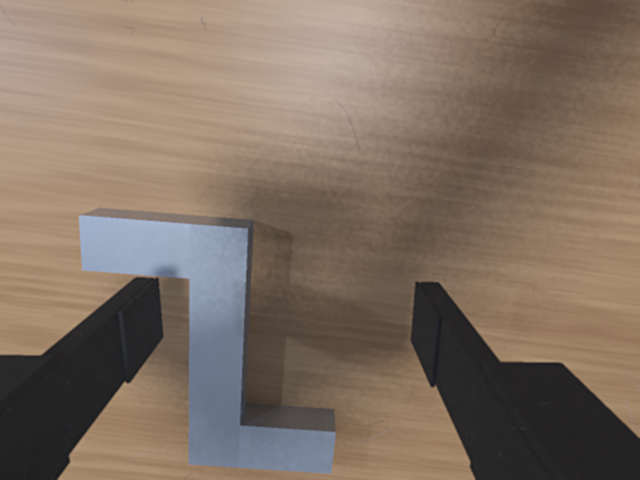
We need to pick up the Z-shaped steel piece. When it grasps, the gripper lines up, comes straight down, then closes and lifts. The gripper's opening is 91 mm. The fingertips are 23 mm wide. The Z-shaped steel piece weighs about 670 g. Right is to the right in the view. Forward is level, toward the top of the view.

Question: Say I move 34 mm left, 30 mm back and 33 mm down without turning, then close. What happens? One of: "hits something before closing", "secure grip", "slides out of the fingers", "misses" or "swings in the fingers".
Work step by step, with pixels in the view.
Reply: Open fingertips: [117, 340] and [318, 342]
Their height above the table: 13 mm
Way in: clear.
The fingers overlap it by 4 mm from their tips.
Width at the pads: 25 mm
Once gripped, the pads press on it head-on.
Weight: about 670 g
Center of mass: [220, 346], 5 mm horizontally from the middle of where it's gripped
The pads can hold that.
Answer: secure grip
